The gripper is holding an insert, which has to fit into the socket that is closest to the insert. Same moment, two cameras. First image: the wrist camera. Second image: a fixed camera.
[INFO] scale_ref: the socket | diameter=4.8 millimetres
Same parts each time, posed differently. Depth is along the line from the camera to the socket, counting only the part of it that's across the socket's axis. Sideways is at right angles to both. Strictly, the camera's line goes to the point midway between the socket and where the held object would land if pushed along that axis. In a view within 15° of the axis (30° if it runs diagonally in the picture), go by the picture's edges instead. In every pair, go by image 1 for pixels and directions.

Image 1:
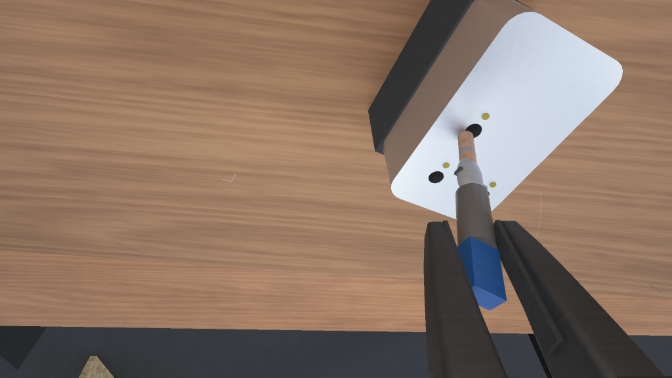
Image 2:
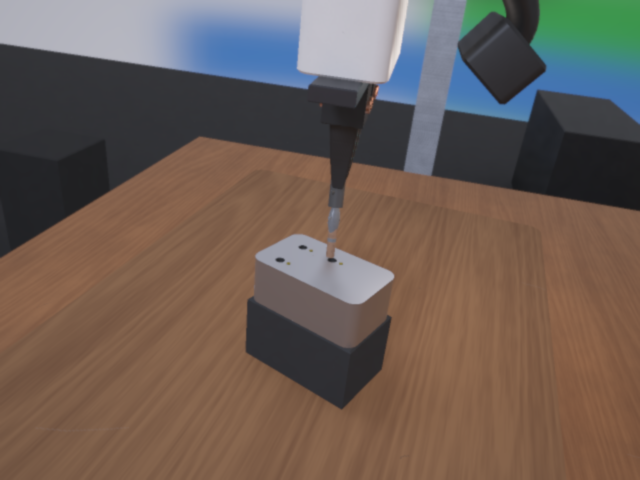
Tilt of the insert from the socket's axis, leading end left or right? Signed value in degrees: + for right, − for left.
11

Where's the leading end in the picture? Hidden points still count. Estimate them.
(465, 136)

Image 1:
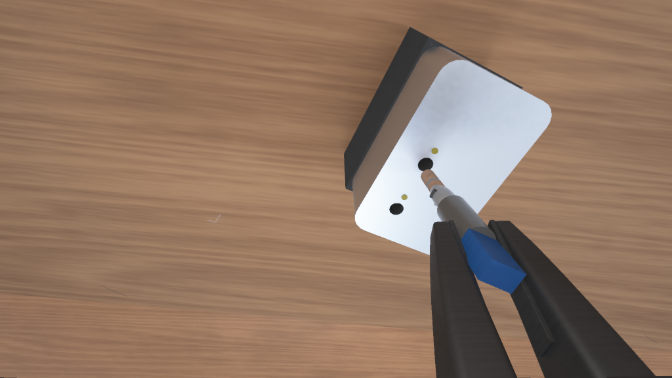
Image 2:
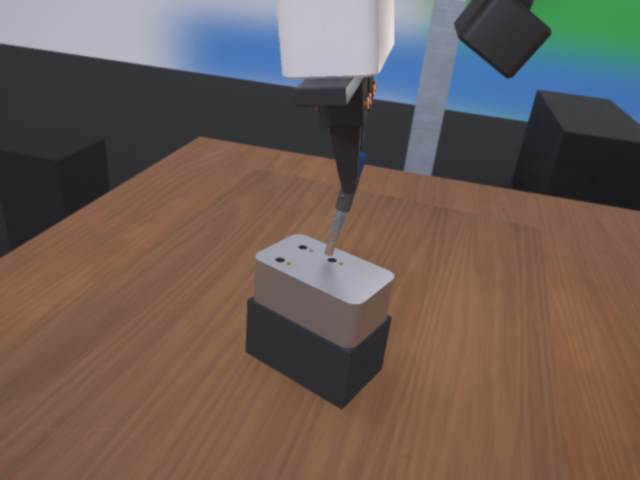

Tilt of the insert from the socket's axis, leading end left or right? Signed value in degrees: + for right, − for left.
-4

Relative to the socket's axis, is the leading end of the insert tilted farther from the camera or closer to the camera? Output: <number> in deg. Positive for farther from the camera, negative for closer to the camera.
8

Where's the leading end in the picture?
(427, 175)

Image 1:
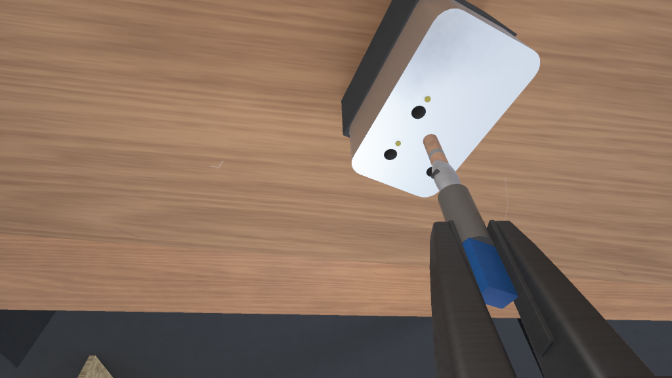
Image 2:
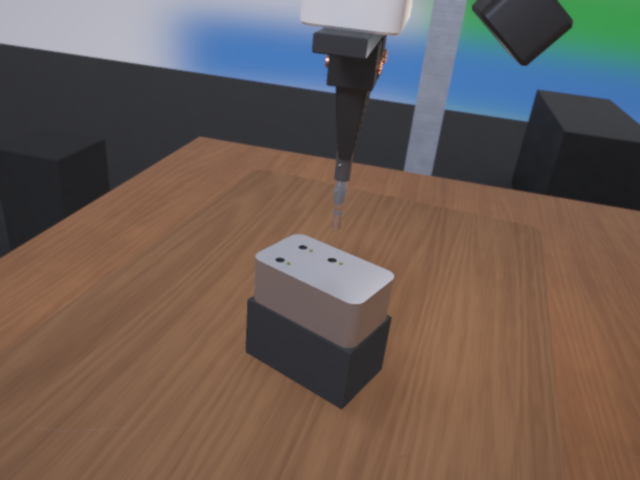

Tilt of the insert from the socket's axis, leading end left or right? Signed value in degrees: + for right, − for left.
0

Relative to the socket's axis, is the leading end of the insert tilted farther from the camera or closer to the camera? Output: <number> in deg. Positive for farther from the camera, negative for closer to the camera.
0

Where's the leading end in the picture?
(430, 139)
